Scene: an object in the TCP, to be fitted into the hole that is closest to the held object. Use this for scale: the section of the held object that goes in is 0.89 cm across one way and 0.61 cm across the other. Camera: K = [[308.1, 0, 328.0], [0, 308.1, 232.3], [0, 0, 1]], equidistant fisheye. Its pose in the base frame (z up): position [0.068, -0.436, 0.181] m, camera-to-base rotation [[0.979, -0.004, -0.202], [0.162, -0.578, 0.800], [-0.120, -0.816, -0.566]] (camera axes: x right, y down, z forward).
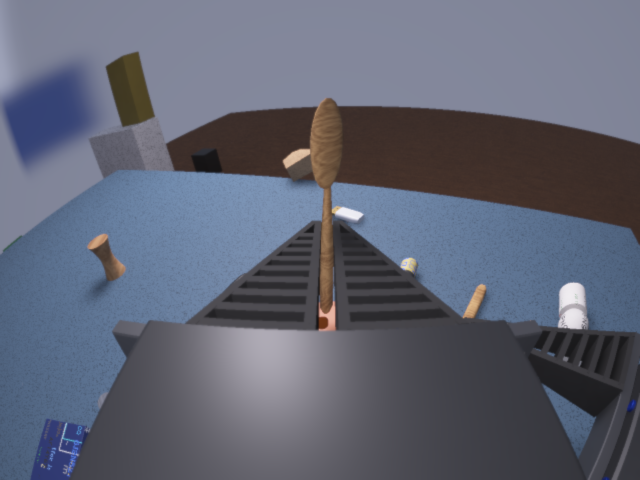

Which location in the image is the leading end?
(326, 311)

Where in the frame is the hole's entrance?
(322, 322)

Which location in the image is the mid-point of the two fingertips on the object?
(327, 224)

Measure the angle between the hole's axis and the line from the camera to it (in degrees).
39

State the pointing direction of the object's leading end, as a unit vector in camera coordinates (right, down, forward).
[-0.01, 0.89, 0.45]

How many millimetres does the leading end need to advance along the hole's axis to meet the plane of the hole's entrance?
9.0 mm

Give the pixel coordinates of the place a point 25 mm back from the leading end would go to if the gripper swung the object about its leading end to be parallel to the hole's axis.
(320, 280)

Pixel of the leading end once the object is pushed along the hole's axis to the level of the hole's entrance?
(328, 320)

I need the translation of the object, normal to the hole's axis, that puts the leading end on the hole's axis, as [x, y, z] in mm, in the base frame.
[-3.3, -2.0, 0.0]

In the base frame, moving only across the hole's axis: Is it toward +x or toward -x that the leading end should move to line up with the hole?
-x

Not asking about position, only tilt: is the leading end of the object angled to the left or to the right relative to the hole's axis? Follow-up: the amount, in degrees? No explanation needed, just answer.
9 degrees left

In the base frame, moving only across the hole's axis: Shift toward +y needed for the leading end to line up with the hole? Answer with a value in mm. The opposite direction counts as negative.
-2.0

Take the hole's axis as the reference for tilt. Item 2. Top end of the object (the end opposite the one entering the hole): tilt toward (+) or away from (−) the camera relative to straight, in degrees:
-7°

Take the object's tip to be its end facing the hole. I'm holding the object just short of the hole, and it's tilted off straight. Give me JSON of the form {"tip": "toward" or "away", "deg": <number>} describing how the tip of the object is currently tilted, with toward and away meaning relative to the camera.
{"tip": "toward", "deg": 7}

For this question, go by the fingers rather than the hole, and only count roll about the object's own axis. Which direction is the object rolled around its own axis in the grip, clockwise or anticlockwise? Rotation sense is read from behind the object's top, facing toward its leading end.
clockwise

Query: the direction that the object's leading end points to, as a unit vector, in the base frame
[-0.10, -0.15, -0.98]

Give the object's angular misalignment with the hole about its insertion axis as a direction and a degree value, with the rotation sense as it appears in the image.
clockwise 30 deg

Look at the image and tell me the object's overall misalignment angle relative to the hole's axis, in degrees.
11
